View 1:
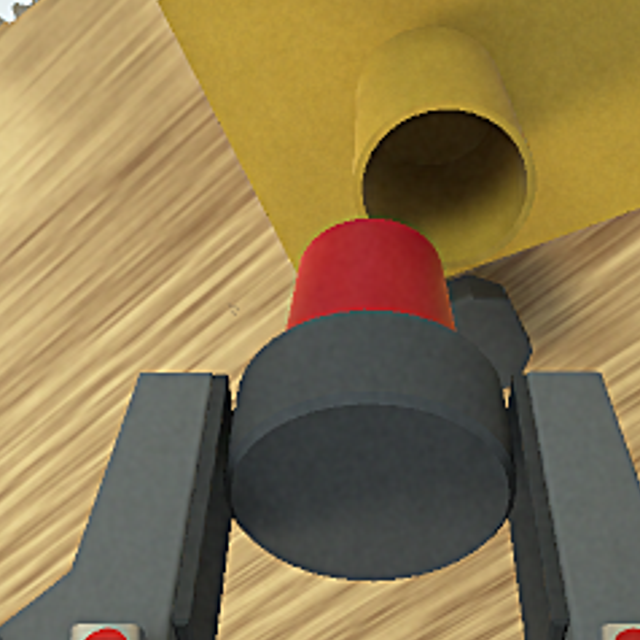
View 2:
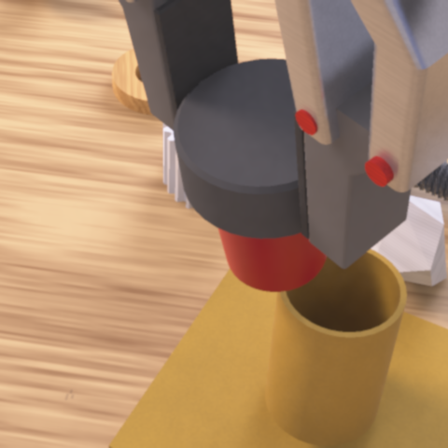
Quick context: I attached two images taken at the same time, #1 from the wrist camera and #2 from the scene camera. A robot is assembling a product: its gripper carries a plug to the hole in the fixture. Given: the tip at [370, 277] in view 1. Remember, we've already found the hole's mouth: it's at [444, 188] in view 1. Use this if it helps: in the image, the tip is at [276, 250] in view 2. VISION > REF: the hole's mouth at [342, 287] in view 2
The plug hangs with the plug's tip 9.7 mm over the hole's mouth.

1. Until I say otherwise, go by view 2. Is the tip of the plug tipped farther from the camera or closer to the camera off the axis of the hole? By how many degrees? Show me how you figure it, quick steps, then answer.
If it were straight, the plug would be seen about 43° from end-on
It's seen about 36° from end-on
Its back end leans 43 - 36 = 7° closer to the camera, so its tip points farther from the camera
Answer: farther, 7°
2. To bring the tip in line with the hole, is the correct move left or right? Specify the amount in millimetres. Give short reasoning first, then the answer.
Tip at [276, 250], hole at [342, 287]
Gap along the axis ≈ 9.7 mm
Pushed straight in, it lands at [272, 278]
Its miss has a component of 69.9 px left
Scale that way ≈ 4.39 px/mm
Offset = 69.9 / 4.39 = 15.9 mm
Answer: right, 15.9 mm
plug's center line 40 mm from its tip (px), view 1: [370, 482]
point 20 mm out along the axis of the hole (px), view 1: [454, 246]
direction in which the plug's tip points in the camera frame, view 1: [0.01, -0.62, 0.78]
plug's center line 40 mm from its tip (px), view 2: [265, 128]
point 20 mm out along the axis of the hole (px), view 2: [353, 226]
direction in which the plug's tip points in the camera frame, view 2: [0.14, 0.61, 0.78]
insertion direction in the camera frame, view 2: [0.00, 0.70, 0.72]
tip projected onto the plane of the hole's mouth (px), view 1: [370, 248]
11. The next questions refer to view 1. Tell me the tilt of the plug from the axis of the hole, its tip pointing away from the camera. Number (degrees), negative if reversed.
-10
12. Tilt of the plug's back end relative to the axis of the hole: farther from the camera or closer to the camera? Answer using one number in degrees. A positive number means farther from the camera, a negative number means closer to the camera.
10
